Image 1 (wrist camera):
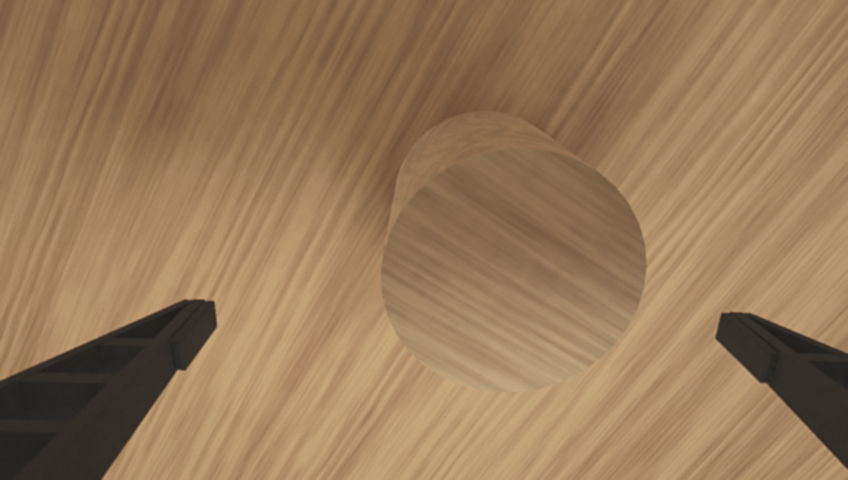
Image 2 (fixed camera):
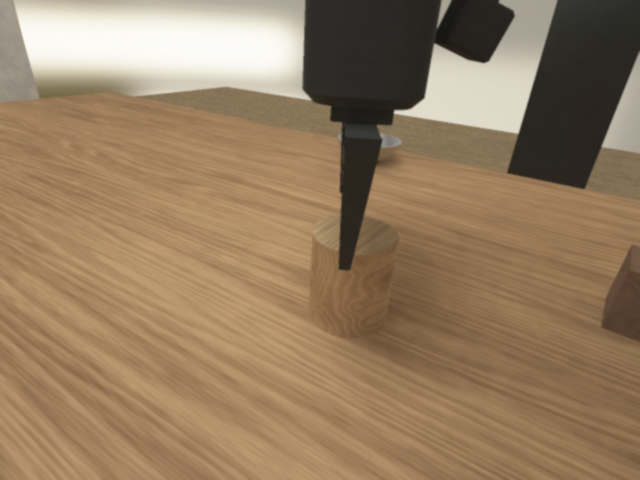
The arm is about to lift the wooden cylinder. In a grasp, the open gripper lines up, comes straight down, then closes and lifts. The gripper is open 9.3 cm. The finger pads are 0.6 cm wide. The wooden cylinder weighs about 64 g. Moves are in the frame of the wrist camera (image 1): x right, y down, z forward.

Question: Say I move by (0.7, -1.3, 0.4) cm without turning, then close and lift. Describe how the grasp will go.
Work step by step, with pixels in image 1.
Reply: Open fingertips: (264, 244) and (742, 256)
Their height above the table: 5.0 cm
Way in: clear.
The fingers overlap it by 0.6 cm from their tips.
Width at the pads: 4.8 cm
Once gripped, the pads press on it about 5° from head-on.
Weight: about 64 g
Center of mass: (494, 231), 0.4 cm horizontally from the middle of where it's gripped
The pads can hold that.
Answer: It's held firmly, and lifts cleanly.

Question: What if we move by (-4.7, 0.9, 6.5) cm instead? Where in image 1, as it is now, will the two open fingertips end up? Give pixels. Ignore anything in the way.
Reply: (144, 315) and (448, 322)

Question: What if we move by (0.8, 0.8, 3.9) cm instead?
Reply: (306, 325) and (666, 333)

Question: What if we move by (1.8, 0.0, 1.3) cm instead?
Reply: (324, 305) and (767, 315)
